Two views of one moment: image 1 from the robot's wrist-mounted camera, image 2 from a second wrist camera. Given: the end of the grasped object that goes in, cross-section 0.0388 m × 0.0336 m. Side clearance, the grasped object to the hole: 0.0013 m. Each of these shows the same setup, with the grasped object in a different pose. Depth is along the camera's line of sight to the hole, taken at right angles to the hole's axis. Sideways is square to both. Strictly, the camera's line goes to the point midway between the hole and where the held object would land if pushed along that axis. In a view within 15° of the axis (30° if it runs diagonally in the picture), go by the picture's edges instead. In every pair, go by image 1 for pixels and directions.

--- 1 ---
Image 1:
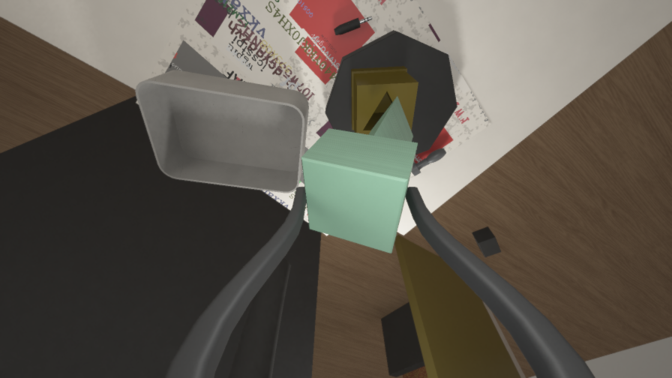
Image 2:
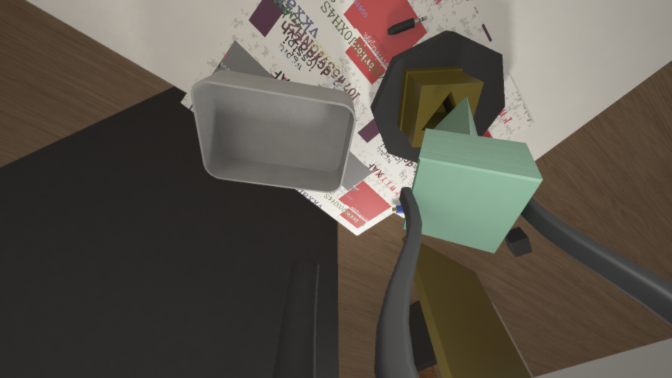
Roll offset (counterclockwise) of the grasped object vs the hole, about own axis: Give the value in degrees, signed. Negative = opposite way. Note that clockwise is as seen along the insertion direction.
-3
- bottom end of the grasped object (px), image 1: (393, 121)

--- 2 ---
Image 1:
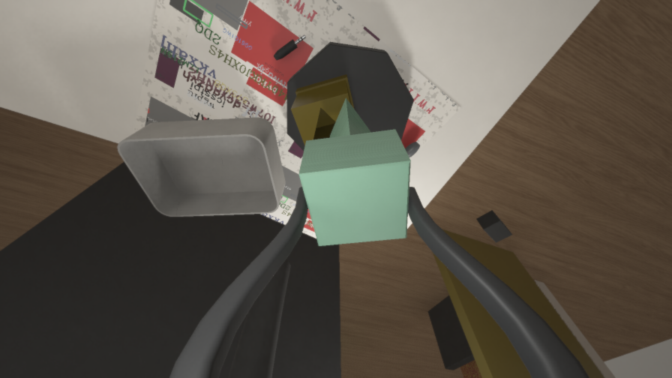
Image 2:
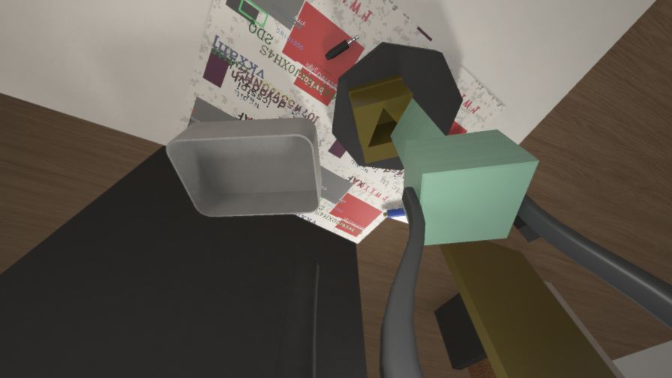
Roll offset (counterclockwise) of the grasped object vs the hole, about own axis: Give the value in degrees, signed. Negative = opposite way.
-7
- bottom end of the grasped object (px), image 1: (348, 122)

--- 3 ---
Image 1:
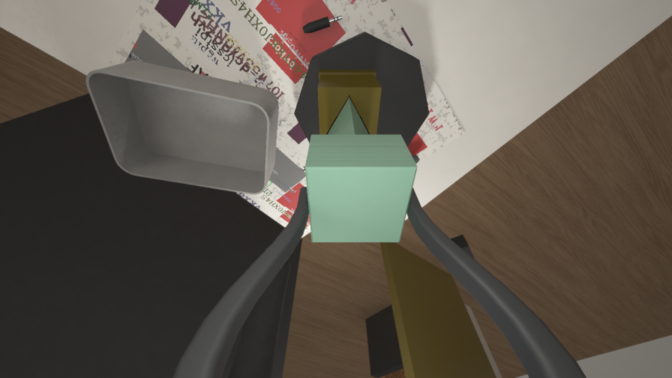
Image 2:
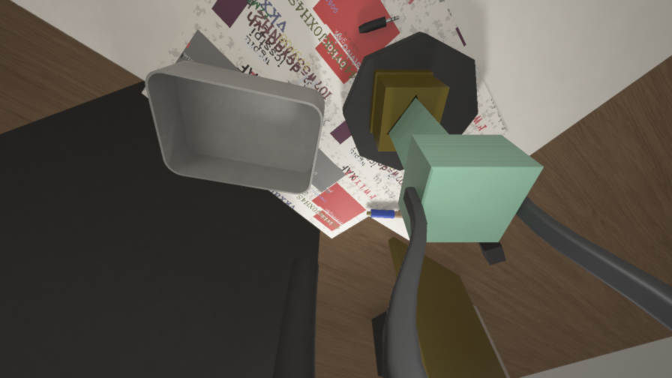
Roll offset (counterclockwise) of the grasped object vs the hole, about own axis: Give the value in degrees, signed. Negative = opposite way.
0
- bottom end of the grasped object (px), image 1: (348, 122)

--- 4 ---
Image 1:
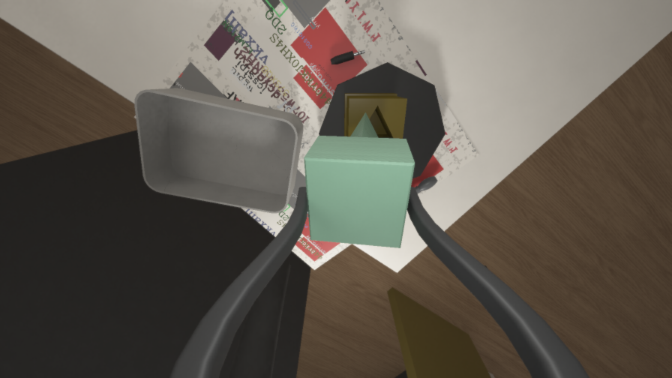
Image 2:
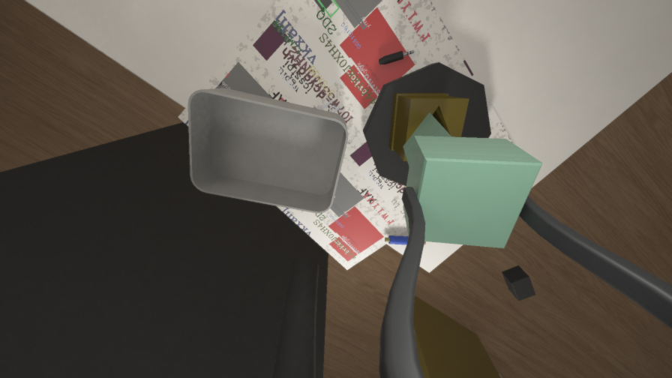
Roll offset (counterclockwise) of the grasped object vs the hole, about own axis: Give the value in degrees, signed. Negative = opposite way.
0
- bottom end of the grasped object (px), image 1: (364, 136)
